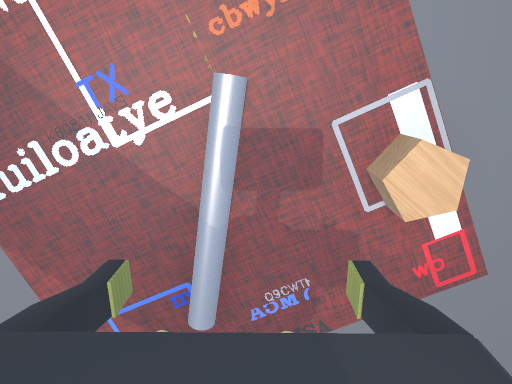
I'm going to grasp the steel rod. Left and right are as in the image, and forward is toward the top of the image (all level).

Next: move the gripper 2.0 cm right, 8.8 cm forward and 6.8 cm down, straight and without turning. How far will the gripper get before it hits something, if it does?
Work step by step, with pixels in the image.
Path of the gripper's tip: [238, 276] to [278, 75]
Height above the table: 10.2 cm to 3.4 cm
Nothing is in the way.
Answer: All the way
